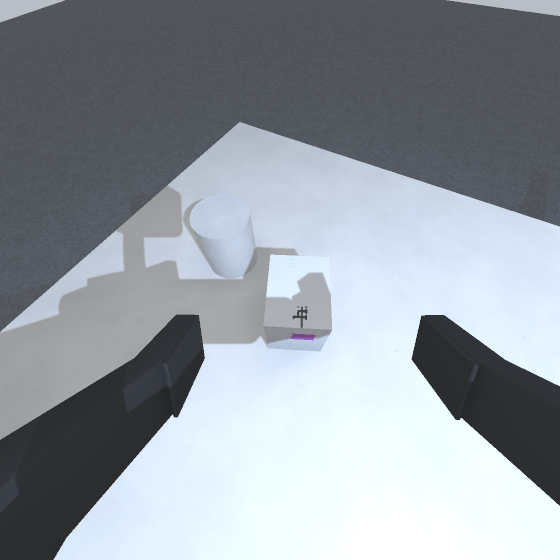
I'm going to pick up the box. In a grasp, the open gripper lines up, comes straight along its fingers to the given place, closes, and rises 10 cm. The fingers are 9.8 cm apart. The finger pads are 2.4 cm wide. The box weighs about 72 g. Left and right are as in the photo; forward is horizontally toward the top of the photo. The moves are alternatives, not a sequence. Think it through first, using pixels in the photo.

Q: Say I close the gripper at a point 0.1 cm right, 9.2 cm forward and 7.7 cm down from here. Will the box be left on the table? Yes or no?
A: Open fingertips: (242, 262) and (350, 261)
Their height above the table: 7.7 cm
Way in: clear.
The fingers overlap it by 0.8 cm from their tips.
Width at the pads: 5.5 cm
Once gripped, the pads press on it head-on.
Weight: about 72 g
Center of mass: (296, 305)
The pads can hold that.
Answer: No

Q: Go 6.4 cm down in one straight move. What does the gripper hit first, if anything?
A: Path of the gripper's tip: (308, 337) to (300, 363)
Height above the table: 15.5 cm to 9.1 cm
Nothing is in the way.
Answer: Nothing

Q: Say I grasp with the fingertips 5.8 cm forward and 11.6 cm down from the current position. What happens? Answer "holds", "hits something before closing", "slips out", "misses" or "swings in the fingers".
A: Open fingertips: (245, 313) and (345, 313)
Their height above the table: 3.8 cm
Way in: clear.
The fingers overlap it by 4.4 cm from their tips.
Width at the pads: 5.6 cm
Once gripped, the pads press on it head-on.
Weight: about 72 g
Center of mass: (296, 305)
The pads can hold that.
Answer: holds

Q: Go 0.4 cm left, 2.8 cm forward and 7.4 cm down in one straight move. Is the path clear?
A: Path of the gripper's tip: (308, 337) to (293, 329)
Height above the table: 15.5 cm to 8.1 cm
Nothing is in the way.
Answer: Yes

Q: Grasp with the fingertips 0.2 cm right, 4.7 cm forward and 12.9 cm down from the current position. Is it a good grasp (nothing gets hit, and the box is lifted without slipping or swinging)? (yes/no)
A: Open fingertips: (247, 327) and (345, 327)
Their height above the table: 2.6 cm
Way in: clear.
The fingers overlap it by 3.3 cm from their tips.
Width at the pads: 5.6 cm
Once gripped, the pads press on it head-on.
Weight: about 72 g
Center of mass: (296, 305)
The pads can hold that.
Answer: yes
